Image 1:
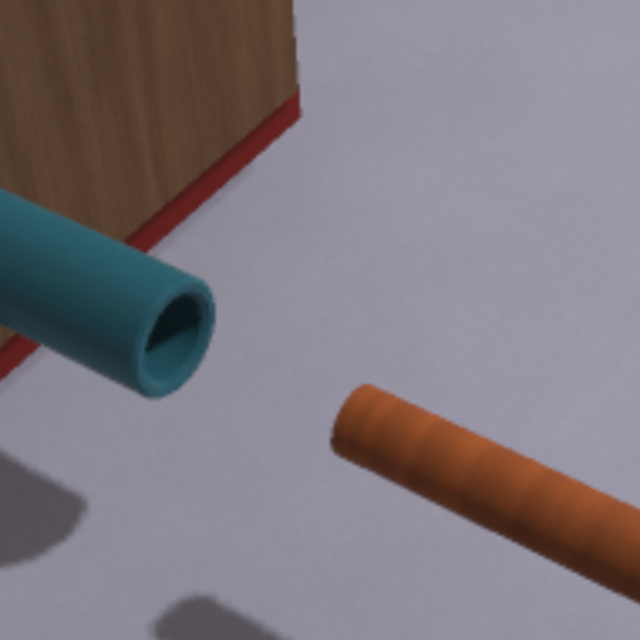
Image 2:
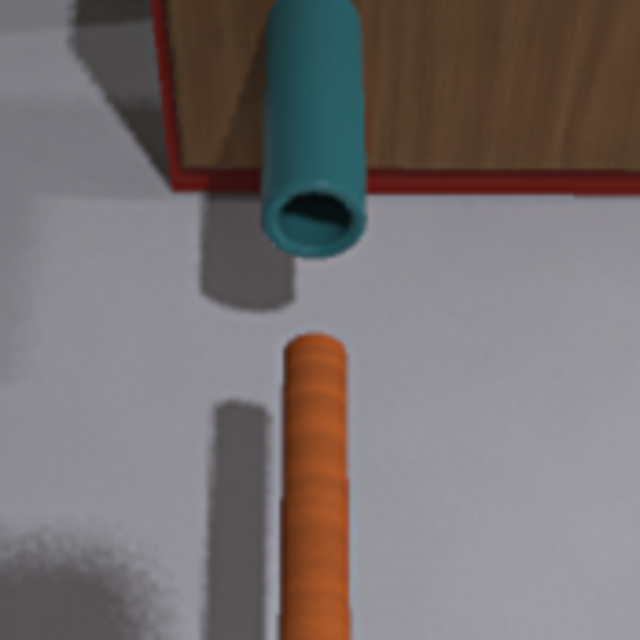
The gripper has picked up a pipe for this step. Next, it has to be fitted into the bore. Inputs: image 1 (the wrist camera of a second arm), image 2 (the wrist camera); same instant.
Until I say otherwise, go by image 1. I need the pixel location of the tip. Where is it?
(353, 419)
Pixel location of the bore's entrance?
(177, 340)
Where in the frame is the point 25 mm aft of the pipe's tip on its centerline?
(619, 547)
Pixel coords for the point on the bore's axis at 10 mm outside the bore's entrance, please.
(266, 383)
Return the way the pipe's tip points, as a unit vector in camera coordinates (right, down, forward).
[-0.80, -0.42, 0.43]
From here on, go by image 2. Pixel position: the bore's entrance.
(314, 223)
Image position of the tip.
(314, 354)
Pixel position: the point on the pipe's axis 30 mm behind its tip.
(314, 605)
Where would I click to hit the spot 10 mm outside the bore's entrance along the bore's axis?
(314, 291)
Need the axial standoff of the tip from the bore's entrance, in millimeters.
19.2 mm
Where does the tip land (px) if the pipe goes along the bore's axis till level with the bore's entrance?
(314, 220)
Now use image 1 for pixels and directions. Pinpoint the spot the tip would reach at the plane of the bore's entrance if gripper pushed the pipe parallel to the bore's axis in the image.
(177, 336)
